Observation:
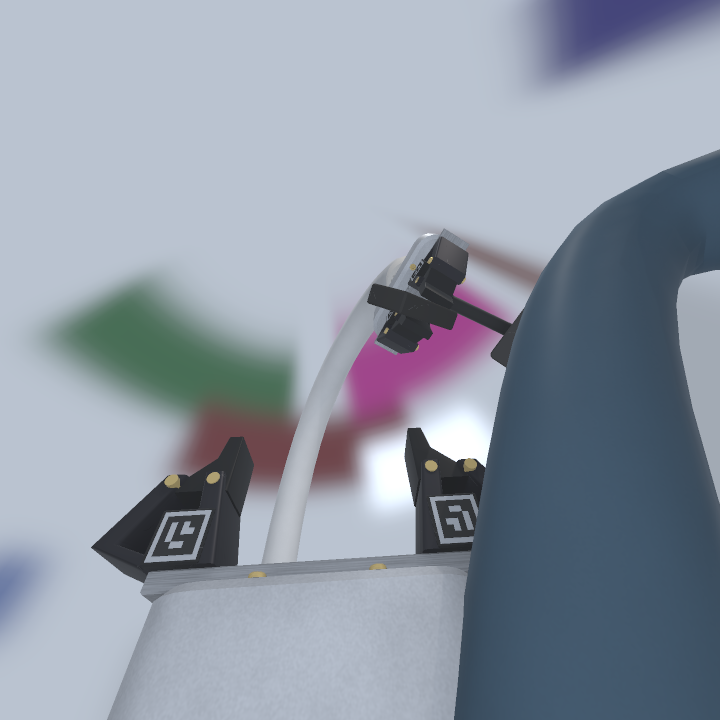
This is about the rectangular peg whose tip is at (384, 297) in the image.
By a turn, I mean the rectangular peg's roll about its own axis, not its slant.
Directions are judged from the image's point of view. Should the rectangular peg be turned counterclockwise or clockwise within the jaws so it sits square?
Clockwise
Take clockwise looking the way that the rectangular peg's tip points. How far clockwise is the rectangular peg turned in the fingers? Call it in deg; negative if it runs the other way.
+17.7
